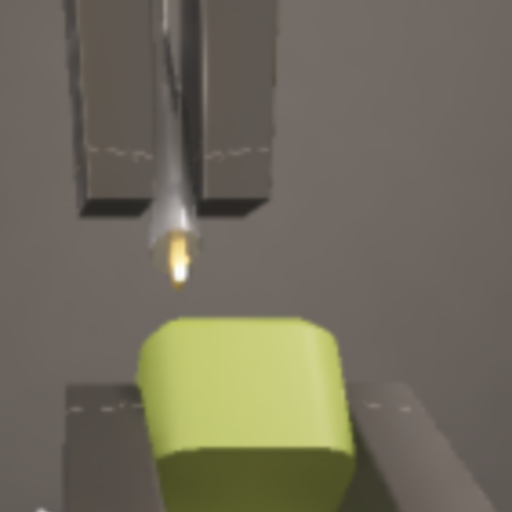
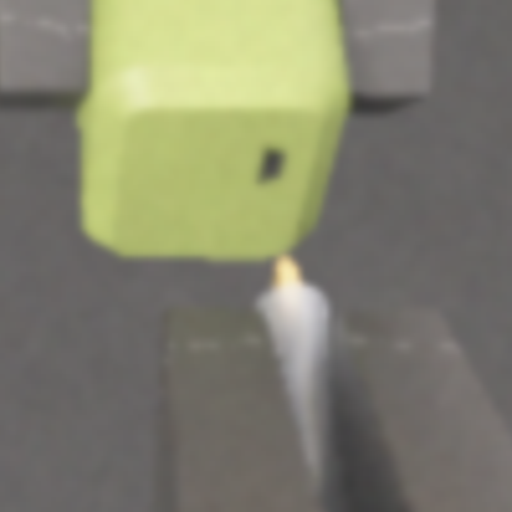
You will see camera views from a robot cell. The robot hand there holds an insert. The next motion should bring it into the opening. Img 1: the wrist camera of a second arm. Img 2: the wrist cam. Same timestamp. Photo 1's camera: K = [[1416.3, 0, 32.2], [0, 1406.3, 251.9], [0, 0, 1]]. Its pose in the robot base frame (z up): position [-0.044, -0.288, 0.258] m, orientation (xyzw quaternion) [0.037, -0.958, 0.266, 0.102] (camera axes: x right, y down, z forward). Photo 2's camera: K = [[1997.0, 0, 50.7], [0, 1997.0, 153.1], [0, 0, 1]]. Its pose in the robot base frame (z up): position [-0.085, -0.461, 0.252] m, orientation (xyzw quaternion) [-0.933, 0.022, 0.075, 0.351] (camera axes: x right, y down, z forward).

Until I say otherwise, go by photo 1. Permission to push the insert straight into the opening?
Yes. It's lined up and straight, so push it straight in.
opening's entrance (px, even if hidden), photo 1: (186, 358)
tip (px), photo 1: (179, 284)
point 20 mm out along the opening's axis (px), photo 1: (172, 209)
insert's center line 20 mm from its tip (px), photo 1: (166, 146)
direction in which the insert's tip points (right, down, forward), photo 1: [0.02, 0.81, -0.59]
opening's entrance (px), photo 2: (272, 165)
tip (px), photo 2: (283, 264)
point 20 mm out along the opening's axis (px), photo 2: (294, 383)
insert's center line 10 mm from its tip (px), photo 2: (294, 377)
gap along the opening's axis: 9.5 mm
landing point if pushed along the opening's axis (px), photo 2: (273, 165)
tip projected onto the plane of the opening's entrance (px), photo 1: (186, 357)
